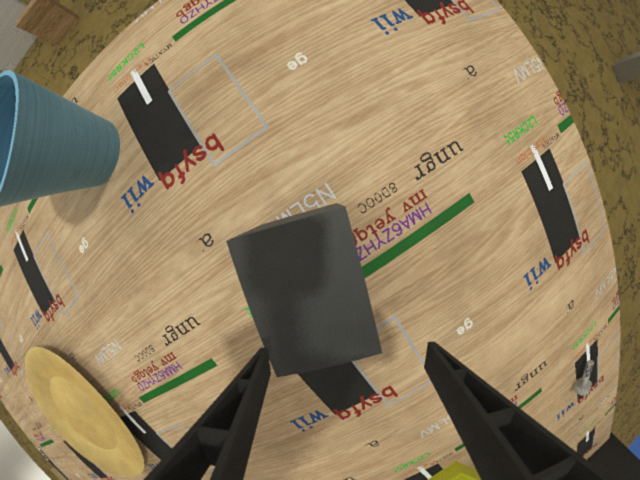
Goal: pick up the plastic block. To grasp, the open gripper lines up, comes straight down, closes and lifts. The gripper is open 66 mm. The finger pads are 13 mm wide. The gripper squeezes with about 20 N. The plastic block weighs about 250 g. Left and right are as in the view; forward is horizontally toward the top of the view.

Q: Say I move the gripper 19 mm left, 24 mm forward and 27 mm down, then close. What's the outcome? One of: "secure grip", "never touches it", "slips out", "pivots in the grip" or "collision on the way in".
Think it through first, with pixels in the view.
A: Open fingertips: (238, 287) and (375, 286)
Their height above the table: 64 mm
Way in: clear.
The fingers overlap it by 10 mm from their tips.
Width at the pads: 58 mm
Once gripped, the pads press on it about 15° from head-on.
Weight: about 250 g
Center of mass: (310, 278), 4 mm horizontally from the middle of where it's gripped
The pads can hold that.
Answer: secure grip

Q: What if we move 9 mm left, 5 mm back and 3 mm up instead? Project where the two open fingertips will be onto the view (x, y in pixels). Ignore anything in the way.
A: (248, 372) and (407, 370)

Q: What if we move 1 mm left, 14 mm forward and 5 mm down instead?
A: (267, 327) and (425, 321)

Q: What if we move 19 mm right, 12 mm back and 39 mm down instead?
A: (316, 341) and (431, 335)

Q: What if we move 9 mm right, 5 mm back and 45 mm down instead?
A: (299, 326) and (414, 321)
